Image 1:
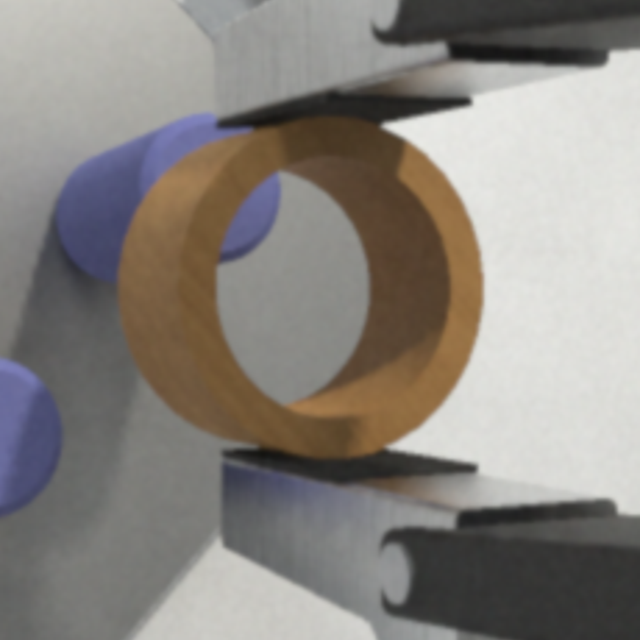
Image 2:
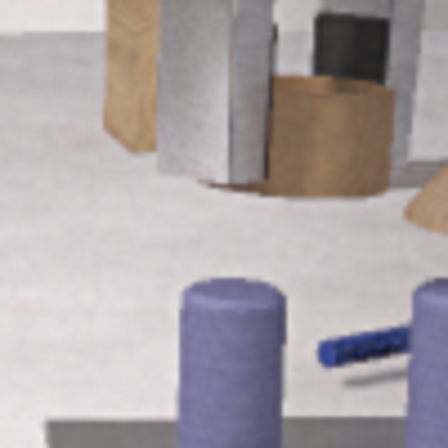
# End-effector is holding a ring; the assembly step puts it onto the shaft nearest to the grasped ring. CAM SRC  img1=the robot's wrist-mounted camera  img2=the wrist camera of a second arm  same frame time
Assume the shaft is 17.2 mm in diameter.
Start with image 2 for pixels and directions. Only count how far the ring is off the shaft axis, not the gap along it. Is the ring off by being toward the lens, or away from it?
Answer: Away from the lens, 9 mm.

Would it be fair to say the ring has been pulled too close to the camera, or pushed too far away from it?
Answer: pushed

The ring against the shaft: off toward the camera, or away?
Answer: away

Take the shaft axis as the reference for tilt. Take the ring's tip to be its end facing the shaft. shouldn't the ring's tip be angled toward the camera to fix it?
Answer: no

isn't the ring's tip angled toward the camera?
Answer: yes

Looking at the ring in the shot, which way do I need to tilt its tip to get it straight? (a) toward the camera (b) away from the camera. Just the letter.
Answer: b

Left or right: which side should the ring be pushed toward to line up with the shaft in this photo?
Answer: left
